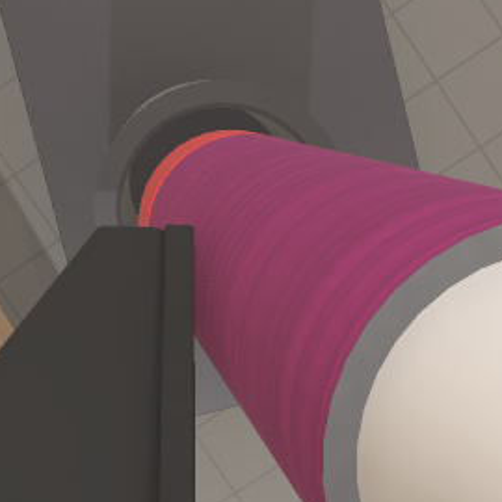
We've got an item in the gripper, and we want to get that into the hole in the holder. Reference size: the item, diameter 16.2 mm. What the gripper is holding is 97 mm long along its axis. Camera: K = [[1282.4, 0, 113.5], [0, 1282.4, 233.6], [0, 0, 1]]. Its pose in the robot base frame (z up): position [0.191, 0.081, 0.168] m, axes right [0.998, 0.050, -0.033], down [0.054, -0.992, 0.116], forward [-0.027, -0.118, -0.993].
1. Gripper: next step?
Swing the item's rear end 6 deg left, pivoting on its leading end. Then guide it straight in.

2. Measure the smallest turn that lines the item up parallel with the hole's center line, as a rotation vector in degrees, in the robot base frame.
[0, -6, 0]

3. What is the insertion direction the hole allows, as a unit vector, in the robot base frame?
[0.00, 0.00, -1.00]

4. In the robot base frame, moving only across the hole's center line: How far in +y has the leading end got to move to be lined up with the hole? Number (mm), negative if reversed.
0.0

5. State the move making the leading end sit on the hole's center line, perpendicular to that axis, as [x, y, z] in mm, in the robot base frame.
[0.0, 0.0, 0.0]

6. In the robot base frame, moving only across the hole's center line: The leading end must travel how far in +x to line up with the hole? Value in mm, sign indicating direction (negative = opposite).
0.0
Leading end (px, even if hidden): [228, 220]
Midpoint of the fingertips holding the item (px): [330, 264]
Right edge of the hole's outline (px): [322, 209]
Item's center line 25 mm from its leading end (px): [283, 259]
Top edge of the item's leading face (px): [229, 140]
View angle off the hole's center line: 6 deg
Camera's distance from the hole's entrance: 12.6 cm

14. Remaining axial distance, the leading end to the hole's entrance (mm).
Unclear from nearly end-on: about 7 to 21 mm. A look from the side would settle it.
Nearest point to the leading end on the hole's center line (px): [228, 220]
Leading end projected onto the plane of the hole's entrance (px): [222, 208]
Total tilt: 6 deg
